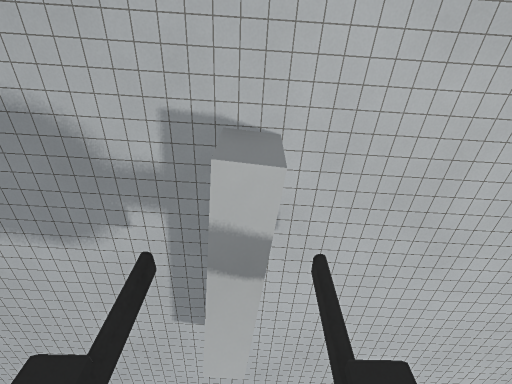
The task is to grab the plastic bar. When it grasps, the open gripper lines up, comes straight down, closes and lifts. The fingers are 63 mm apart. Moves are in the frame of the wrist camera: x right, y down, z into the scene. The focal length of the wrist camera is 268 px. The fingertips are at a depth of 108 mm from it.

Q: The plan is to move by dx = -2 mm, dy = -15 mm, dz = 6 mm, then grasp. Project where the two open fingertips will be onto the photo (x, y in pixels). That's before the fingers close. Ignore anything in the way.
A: [155, 223] and [304, 225]

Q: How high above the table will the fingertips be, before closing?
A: 9 mm

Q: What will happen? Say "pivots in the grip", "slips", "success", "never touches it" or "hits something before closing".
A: success

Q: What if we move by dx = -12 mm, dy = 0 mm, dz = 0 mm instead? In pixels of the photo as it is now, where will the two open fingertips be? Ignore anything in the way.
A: [125, 261] and [281, 263]

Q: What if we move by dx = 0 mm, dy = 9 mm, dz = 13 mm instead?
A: [165, 273] and [305, 275]

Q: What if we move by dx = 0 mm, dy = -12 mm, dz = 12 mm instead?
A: [165, 228] and [306, 229]

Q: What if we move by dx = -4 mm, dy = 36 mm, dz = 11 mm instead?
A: [156, 335] and [298, 338]
